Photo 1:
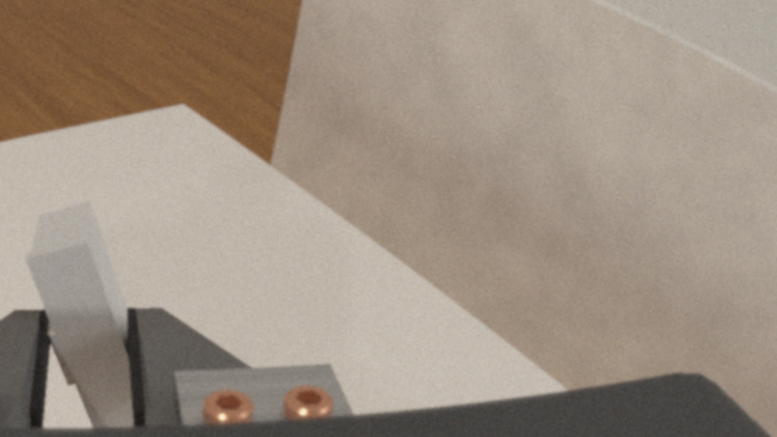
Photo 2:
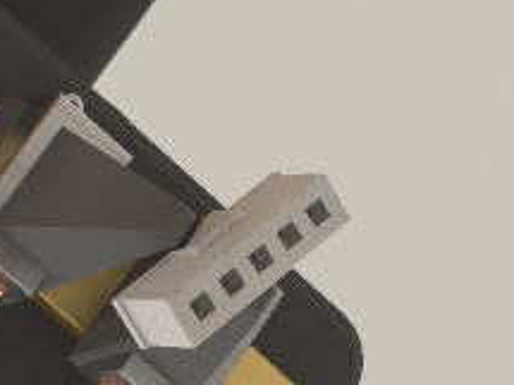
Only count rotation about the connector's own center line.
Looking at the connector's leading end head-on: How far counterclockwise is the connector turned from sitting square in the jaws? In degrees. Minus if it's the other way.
-17

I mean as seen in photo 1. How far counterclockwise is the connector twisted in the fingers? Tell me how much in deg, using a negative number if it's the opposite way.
17
